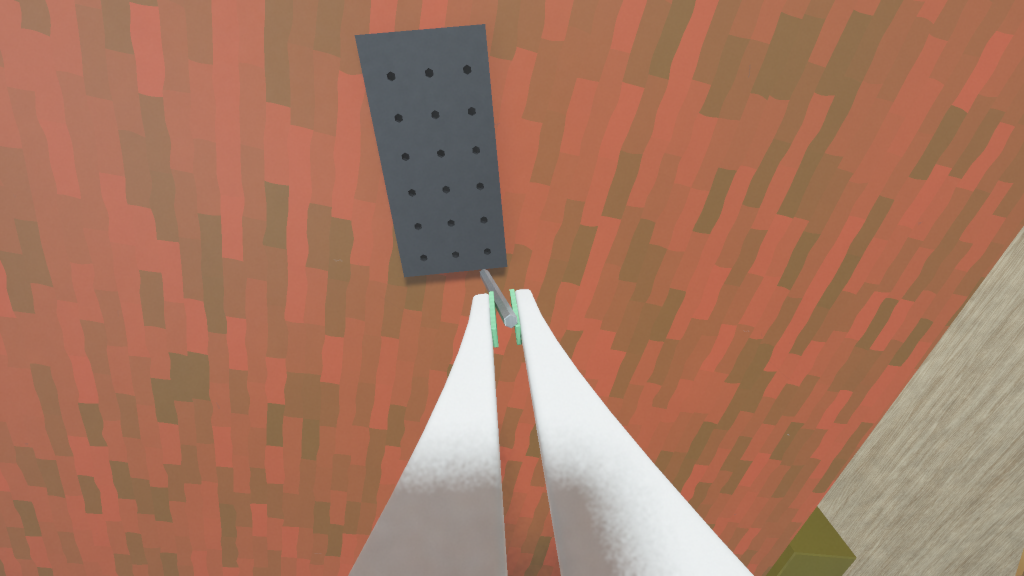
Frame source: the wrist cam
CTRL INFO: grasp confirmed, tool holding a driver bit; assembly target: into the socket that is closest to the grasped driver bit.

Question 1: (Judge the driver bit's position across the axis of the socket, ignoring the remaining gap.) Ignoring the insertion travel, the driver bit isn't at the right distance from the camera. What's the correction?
Bring it closer to the camera.
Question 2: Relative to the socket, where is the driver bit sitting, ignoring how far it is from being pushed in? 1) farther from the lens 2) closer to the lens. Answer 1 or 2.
1
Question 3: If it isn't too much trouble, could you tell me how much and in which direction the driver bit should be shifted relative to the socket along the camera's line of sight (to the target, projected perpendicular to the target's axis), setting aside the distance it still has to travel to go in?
2.1 mm toward the camera
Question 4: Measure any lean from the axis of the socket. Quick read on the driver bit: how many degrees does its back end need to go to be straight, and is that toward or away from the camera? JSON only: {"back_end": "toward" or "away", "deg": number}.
{"back_end": "away", "deg": 14}
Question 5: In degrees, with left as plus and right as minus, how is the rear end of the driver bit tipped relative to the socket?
-5°
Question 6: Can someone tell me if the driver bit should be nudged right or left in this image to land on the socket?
It should be nudged right.
